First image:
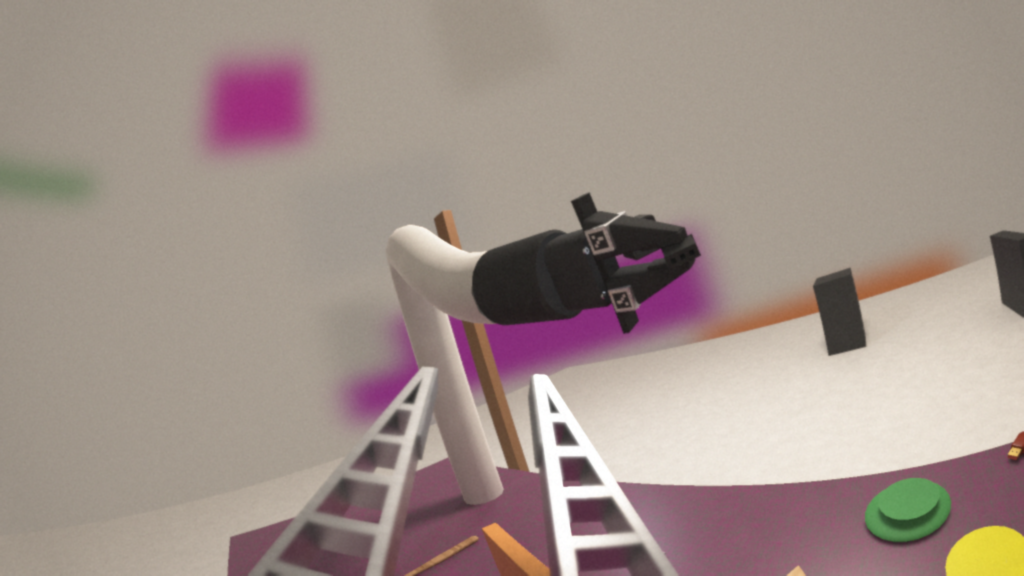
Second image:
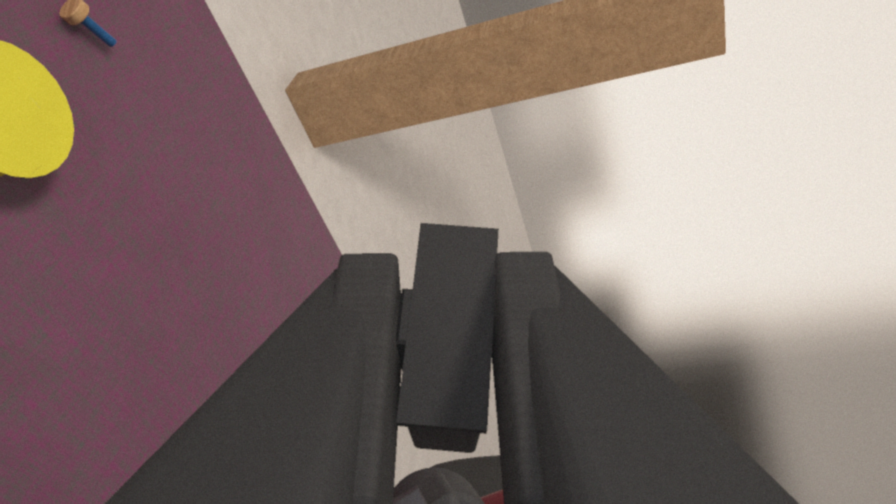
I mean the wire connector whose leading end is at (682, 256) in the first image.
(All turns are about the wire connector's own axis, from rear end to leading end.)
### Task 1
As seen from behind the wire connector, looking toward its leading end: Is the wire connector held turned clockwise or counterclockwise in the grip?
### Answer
Clockwise
